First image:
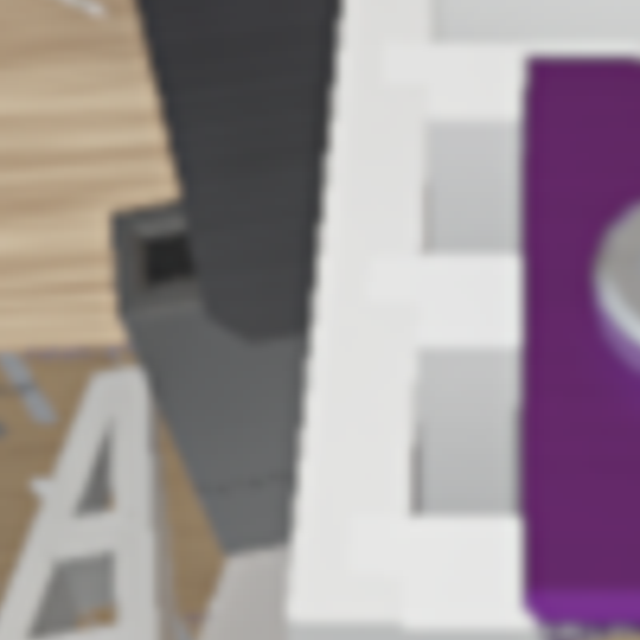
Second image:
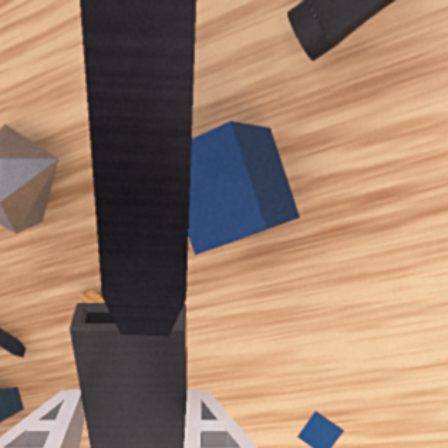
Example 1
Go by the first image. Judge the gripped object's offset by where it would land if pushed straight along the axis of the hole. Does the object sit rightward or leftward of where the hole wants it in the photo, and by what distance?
Rightward, 2 mm
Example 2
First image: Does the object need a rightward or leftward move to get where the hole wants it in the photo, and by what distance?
Leftward, 2 mm
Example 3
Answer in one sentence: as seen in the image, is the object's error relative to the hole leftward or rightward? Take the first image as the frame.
Its error is rightward.
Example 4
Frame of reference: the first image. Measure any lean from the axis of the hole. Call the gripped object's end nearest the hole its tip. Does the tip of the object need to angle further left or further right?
Further right
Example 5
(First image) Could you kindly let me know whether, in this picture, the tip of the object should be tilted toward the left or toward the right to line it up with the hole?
The tip should be tilted toward the right.
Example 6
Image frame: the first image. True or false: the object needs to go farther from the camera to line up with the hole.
True
